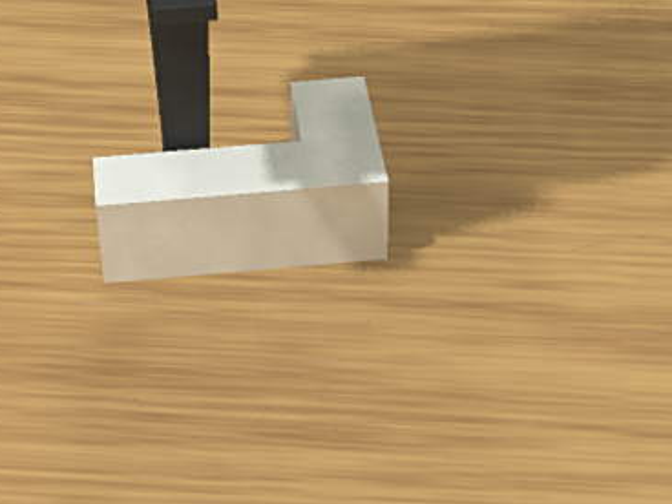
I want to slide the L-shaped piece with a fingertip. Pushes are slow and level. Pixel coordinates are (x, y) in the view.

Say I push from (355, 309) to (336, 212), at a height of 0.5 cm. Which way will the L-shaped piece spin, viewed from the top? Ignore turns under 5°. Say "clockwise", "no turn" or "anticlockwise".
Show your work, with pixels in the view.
In the view, it goes mostly up.
The center of mass is at (266, 191). Projected to the push's height, it's at (267, 217).
The push's line passes right of the center of mass.
Pushing up, right of the center of mass, turns it counterclockwise.
Answer: anticlockwise
